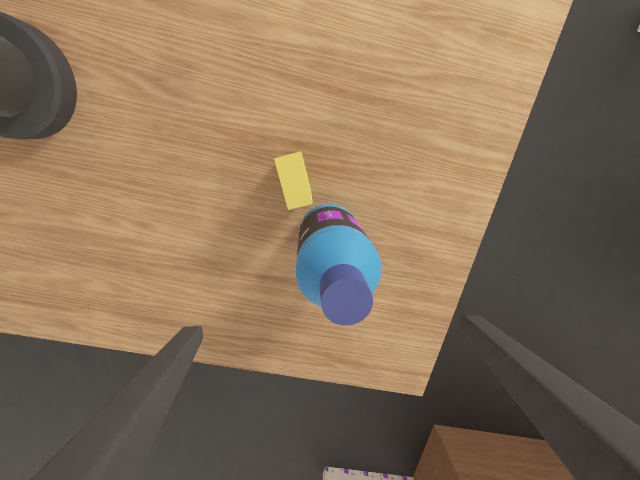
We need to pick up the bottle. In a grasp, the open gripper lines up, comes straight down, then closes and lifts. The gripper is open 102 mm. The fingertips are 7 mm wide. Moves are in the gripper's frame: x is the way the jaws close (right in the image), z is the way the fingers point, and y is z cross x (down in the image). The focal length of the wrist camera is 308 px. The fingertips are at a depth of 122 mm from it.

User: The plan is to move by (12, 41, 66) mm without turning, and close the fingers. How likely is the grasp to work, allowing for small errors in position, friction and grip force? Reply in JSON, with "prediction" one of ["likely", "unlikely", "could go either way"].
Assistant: {"prediction": "unlikely"}

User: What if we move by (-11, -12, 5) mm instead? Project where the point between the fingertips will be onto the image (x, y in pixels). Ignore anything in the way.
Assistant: (304, 293)

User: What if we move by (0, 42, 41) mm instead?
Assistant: (327, 351)

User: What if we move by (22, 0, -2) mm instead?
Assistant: (389, 327)

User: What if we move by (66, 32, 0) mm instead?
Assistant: (486, 386)
